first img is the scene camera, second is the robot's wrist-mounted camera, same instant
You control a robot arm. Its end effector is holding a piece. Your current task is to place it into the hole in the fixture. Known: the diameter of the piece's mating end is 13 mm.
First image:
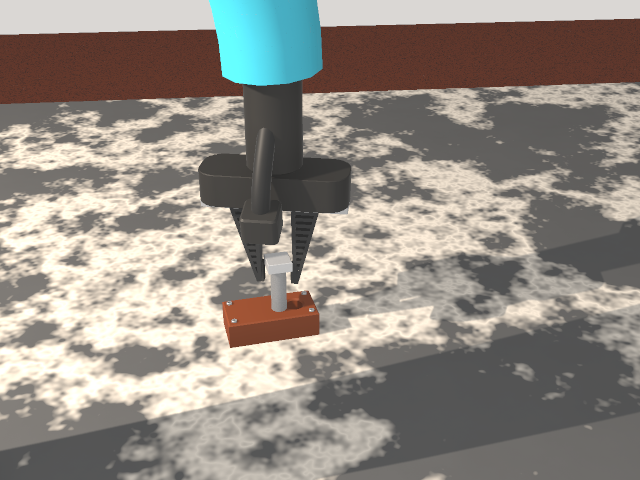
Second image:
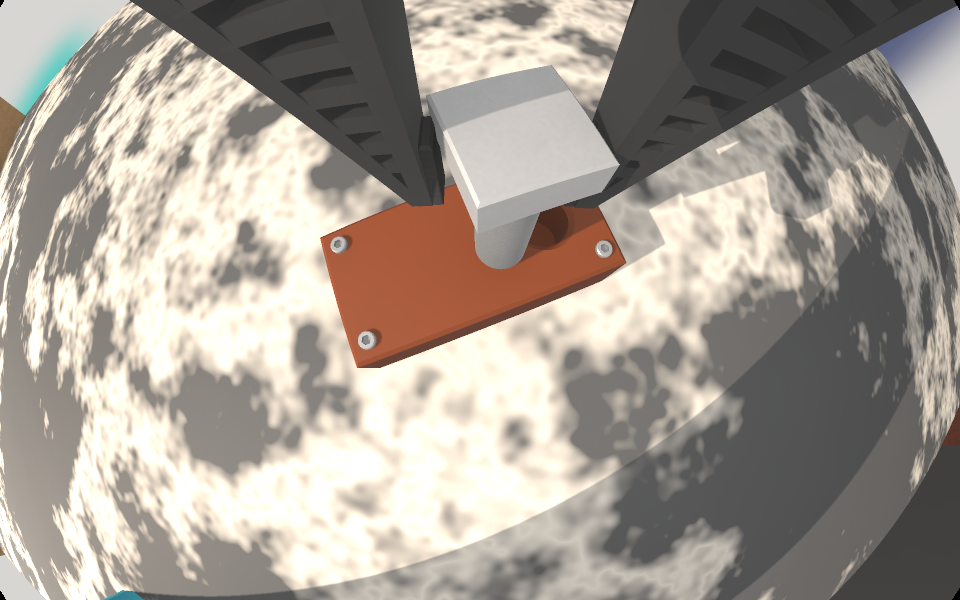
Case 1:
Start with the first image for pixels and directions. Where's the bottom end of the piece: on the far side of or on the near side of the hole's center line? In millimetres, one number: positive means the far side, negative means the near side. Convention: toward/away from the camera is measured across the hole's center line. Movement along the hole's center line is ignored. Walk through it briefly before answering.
The first image: lower end at (279, 307), hole at (294, 303)
The second image: lower end at (500, 244), hole at (543, 219)
Let g be the gap along the axis, d the offset away from the first image's camera, and s the offset to the right in the first image
s ≈ -12.7 mm
In the first image it looks -3.0 mm out along the axis: 0.83 g + 0.55 d + 0.01 s = -3.0
In the second image it looks -7.5 mm across the axis (right is positive): -0.56 d + 0.83 s = -7.5
Solving: g = 0.1 mm, d = -5.4 mm
Answer: -5.4

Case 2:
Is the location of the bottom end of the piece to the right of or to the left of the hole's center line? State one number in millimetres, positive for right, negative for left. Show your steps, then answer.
Lower end at (279, 307), hole at (294, 303)
Gap along the axis ≈ 0.1 mm
Pushed straight in, it lands at (279, 307)
Its miss has a component of 14.9 px left
Scale that way ≈ 1.17 px/mm
Offset = 14.9 / 1.17 = 12.7 mm
Answer: -12.7

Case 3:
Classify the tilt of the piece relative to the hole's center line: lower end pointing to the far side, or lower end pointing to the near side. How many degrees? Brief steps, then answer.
Lower end at (279, 307)
30 mm back along its center line: (278, 277)
If it were straight, that would be at (278, 277)
The difference has a component of 0.0 px to the near side
At about 0.63 px/mm, that's 0.0 / 0.63 = 0.0 mm
Its tail end leans asin(0.0 / 30) = 0° that way
Answer: 0°

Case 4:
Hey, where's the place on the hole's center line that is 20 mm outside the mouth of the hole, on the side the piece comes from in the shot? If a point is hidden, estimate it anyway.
(293, 283)

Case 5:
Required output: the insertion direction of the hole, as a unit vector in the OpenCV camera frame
[0.00, 0.88, 0.48]

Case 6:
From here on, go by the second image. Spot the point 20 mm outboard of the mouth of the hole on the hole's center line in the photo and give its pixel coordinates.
(558, 181)

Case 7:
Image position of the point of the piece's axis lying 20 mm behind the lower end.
(505, 211)

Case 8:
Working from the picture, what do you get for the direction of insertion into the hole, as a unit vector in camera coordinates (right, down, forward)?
[0.00, 0.19, 0.98]

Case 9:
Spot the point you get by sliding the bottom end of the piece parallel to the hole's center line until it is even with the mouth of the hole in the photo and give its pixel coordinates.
(500, 245)
